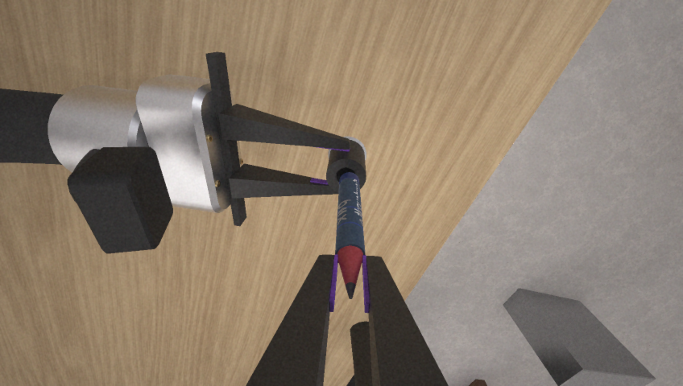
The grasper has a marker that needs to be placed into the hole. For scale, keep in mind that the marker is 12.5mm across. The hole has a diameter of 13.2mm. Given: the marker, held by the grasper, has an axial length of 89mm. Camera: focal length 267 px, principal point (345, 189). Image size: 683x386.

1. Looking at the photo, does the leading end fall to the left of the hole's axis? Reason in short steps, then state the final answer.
Leading end at (349, 180), hole at (346, 177)
Gap along the axis ≈ 10.5 mm
Pushed straight in, it lands at (349, 172)
Its miss has a component of 3.2 px to the right
Scale that way ≈ 1.49 px/mm
Offset = 3.2 / 1.49 = 2.1 mm
=> No
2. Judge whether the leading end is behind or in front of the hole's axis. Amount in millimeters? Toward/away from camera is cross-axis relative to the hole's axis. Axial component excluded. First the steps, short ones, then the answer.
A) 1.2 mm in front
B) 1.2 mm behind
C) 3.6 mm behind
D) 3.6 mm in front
Leading end at (349, 180), hole at (346, 177)
Gap along the axis ≈ 10.5 mm
Pushed straight in, it lands at (349, 172)
Its miss has a component of 4.7 px toward the viewer
Scale that way ≈ 1.31 px/mm
Offset = 4.7 / 1.31 = 3.6 mm
=> D
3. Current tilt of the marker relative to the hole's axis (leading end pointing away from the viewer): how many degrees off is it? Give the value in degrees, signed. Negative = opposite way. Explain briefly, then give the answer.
Leading end at (349, 180)
50 mm back along its center line: (349, 228)
If it were straight, that would be at (347, 233)
The difference has a component of 4.1 px toward the viewer
At about 1.62 px/mm, that's 4.1 / 1.62 = 2.5 mm
Its rear end leans asin(2.5 / 50) = 3° that way, so its leading end points away from the viewer
=> 3
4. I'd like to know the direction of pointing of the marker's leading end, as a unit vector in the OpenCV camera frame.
[0.01, -0.49, 0.87]
